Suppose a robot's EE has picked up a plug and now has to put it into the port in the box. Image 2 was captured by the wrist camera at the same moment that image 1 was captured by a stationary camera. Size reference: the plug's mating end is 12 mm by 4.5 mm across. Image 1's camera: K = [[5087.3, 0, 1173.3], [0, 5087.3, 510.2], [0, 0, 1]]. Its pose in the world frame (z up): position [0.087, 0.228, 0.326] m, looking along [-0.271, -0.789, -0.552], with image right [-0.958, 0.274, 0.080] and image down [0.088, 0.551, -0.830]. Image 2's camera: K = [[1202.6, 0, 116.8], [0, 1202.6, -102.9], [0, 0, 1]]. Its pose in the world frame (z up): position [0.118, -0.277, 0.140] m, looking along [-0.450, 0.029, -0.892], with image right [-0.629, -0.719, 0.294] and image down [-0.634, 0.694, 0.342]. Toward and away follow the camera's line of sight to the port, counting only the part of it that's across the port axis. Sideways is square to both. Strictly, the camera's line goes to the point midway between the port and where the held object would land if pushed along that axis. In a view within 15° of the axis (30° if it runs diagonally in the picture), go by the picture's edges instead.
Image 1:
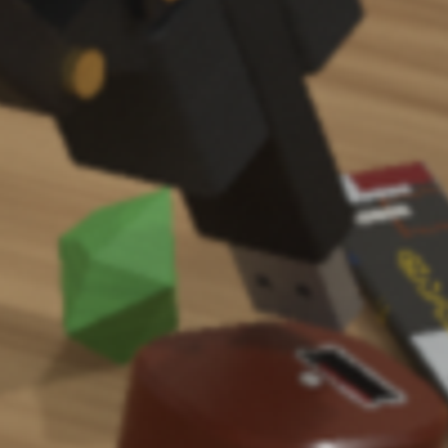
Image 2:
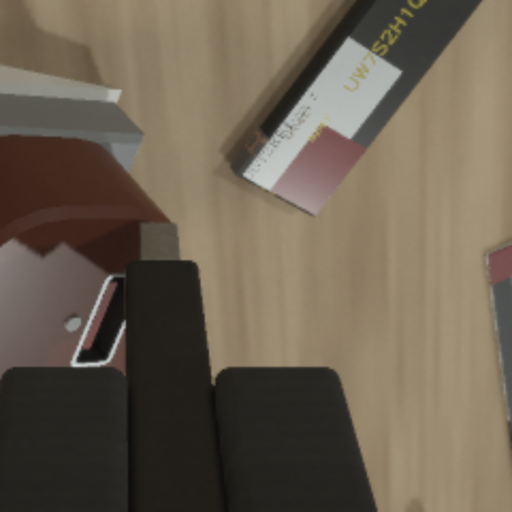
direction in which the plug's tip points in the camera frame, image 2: [0.00, -0.24, 0.97]
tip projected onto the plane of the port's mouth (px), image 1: (303, 336)
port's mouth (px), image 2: (108, 320)
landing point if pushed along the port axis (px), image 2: (143, 251)
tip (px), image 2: (157, 268)
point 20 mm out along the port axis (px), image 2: (198, 443)
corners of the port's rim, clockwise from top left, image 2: (109, 277), (143, 276), (106, 361), (73, 363)
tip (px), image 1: (309, 309)
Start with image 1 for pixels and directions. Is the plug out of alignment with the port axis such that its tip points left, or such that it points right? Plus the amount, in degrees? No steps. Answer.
right, 24°
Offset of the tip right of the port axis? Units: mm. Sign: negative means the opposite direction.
-6
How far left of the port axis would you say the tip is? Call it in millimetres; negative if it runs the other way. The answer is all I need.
6
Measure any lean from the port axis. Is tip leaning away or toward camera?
away
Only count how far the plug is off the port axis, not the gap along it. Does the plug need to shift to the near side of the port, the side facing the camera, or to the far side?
near
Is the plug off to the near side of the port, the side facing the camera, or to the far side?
far
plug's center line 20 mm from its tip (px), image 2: (164, 376)
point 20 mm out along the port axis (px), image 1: (384, 207)
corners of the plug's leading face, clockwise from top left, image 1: (274, 284), (365, 306), (343, 334), (252, 312)
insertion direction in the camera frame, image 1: [-0.25, 0.88, 0.40]
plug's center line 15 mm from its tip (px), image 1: (270, 209)
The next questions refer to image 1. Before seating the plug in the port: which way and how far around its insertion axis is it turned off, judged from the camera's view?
counterclockwise 21°
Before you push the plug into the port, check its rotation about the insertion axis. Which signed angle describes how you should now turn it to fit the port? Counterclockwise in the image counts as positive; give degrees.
-21°
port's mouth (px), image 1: (349, 376)
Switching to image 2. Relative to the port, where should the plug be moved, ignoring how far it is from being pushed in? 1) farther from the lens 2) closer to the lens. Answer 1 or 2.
1
